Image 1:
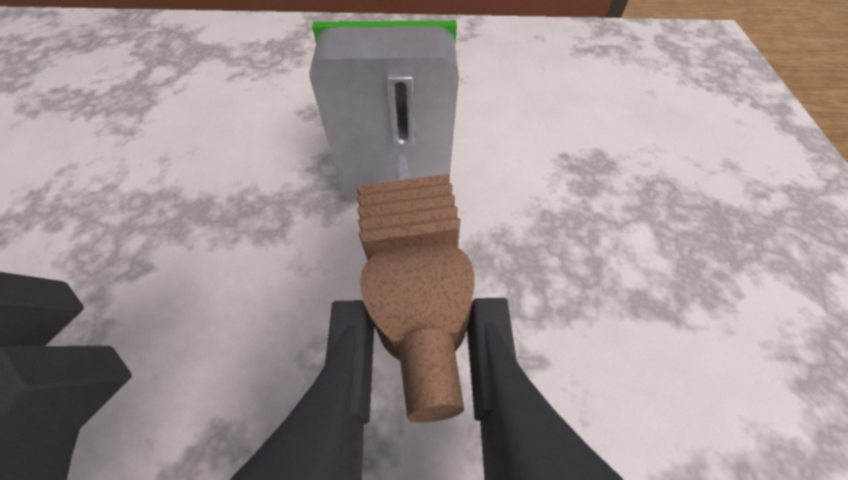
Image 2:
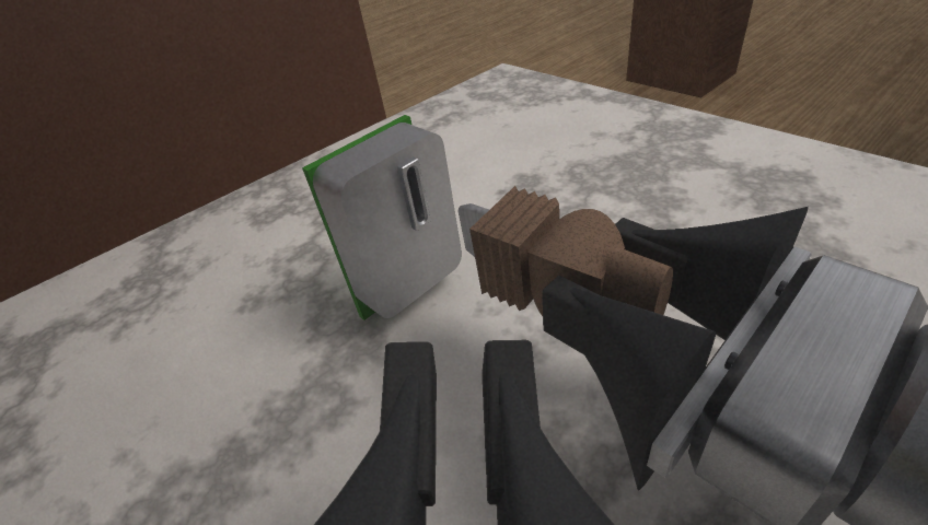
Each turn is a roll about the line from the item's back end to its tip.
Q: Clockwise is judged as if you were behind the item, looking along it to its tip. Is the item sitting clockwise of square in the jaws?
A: No
